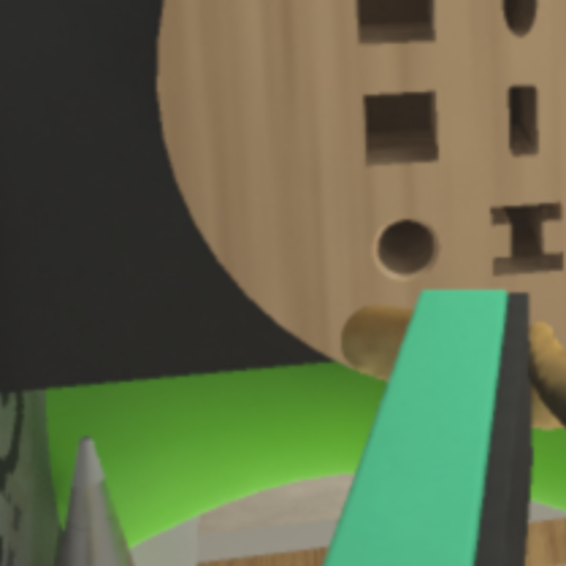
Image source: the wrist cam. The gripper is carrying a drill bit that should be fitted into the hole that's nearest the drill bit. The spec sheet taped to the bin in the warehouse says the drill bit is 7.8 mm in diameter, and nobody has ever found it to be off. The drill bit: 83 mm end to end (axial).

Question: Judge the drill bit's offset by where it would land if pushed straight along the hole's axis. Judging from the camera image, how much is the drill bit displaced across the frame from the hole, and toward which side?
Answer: 4.8 mm toward the left
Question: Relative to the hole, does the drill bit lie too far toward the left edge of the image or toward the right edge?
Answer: It lies too far toward the left edge.
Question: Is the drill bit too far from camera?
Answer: Yes
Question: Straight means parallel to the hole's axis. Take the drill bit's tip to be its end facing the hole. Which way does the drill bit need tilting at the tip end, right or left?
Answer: Right
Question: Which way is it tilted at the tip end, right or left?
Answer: left
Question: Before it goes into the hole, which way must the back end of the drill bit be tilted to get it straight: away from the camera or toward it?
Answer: The back end must be tilted 18° away from the camera.
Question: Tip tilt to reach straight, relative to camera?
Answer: 18° toward the camera.
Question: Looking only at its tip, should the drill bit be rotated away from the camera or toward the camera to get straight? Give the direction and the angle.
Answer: Toward the camera, 18°
